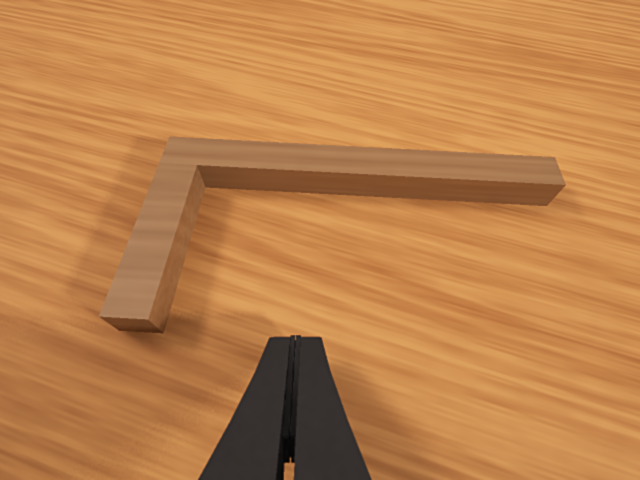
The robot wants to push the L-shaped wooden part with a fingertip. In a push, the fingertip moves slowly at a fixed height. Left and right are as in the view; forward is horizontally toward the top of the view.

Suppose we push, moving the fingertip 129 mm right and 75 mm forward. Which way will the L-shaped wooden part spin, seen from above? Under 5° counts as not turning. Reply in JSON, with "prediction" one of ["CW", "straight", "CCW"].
{"prediction": "straight"}
